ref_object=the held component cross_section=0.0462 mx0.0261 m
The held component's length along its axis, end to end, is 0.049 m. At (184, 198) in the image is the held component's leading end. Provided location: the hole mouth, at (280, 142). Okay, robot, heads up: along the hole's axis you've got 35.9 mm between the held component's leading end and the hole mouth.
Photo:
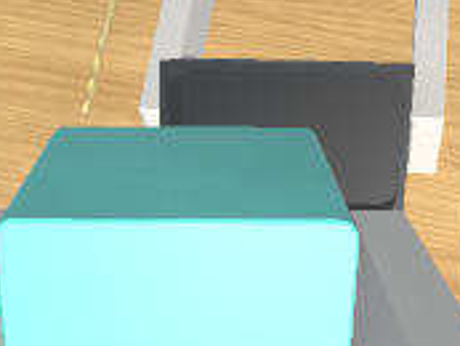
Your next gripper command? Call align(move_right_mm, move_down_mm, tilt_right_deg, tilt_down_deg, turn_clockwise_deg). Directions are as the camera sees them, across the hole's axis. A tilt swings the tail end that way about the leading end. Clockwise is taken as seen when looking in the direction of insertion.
align(12.8, -6.0, -11, -8, 0)
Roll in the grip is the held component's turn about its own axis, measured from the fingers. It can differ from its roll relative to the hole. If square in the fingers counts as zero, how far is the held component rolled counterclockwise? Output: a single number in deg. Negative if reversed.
0.0
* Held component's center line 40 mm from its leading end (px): (178, 288)
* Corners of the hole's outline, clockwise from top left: (167, 68), (406, 74), (395, 217), (166, 205)
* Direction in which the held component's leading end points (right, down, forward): [0.01, -0.41, 0.91]
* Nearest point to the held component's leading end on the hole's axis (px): (256, 166)
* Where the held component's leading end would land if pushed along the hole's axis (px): (221, 169)
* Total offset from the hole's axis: 14.2 mm
